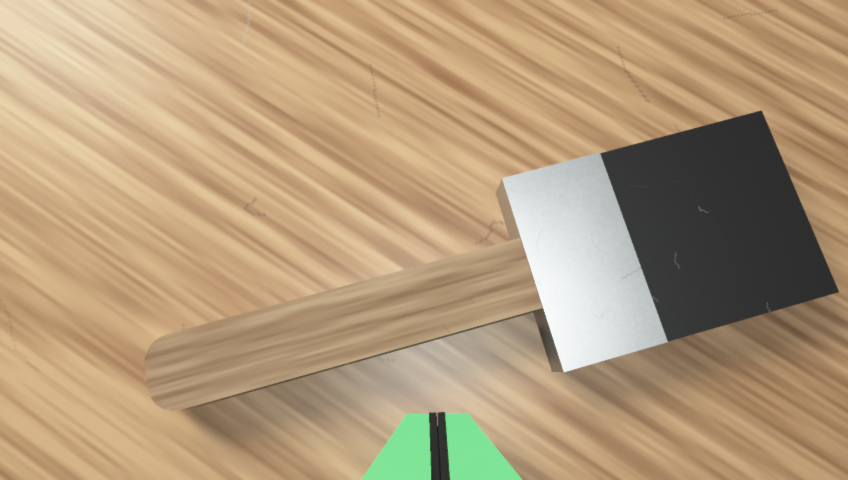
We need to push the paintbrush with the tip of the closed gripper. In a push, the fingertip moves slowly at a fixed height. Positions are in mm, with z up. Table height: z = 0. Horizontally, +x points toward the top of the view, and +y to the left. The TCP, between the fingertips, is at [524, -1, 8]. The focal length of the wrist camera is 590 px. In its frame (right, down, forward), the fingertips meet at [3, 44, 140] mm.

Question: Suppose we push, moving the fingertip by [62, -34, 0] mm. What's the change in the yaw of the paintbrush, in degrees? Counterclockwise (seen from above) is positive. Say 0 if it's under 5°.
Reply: -13

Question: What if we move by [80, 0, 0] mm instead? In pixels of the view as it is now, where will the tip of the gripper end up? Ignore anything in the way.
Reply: [435, 111]

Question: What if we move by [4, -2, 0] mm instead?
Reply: [444, 410]

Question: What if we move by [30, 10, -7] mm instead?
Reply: [396, 303]
